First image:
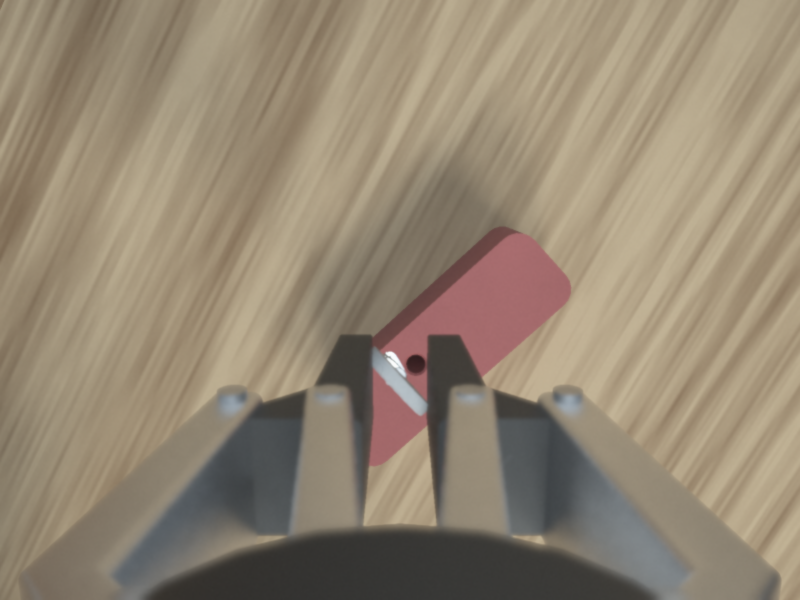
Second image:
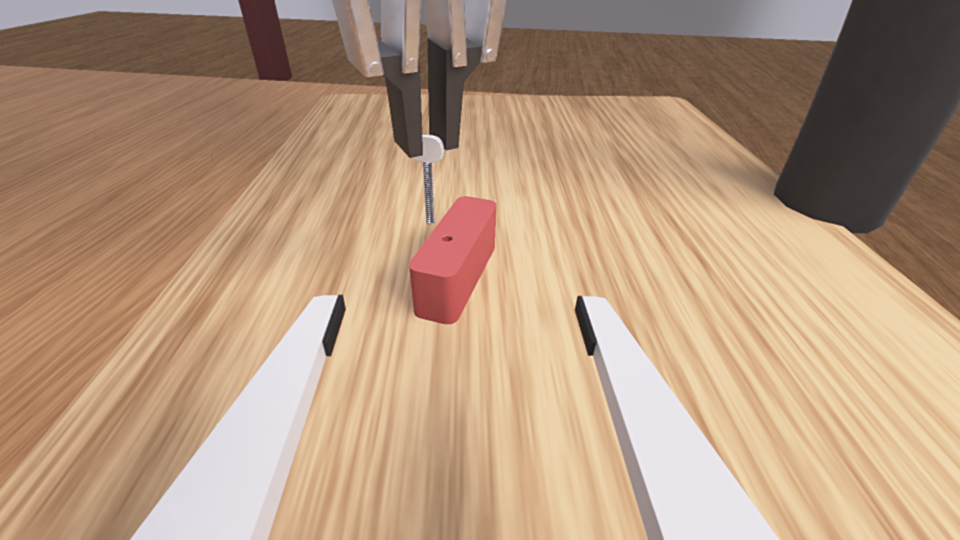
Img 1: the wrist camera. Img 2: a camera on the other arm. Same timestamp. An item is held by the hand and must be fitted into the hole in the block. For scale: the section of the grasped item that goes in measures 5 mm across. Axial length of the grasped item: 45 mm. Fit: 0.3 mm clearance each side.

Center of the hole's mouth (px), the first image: (415, 364)
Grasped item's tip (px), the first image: (388, 361)
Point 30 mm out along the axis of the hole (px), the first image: (418, 394)
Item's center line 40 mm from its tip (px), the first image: (397, 381)
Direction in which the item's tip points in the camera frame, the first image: [-0.06, -0.03, 1.00]
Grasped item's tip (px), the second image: (430, 222)
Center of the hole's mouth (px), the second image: (446, 238)
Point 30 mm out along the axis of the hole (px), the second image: (445, 188)
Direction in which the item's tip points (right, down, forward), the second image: [0.00, 0.87, 0.49]
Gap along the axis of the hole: 1.00 cm
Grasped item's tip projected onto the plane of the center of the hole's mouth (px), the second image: (431, 238)
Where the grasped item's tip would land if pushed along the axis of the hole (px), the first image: (389, 352)

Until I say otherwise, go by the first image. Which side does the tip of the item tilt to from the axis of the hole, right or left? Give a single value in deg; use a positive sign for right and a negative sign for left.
-3.7

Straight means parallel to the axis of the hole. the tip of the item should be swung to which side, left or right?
right

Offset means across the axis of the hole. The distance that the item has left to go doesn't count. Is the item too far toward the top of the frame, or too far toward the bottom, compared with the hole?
Too far toward the top

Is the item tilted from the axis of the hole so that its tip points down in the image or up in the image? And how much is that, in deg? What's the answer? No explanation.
Down, 7.7 deg

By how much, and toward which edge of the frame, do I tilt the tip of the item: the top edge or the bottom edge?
7.7° toward the top edge

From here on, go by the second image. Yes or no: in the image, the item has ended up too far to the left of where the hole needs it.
Yes

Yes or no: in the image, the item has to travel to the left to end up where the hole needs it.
No
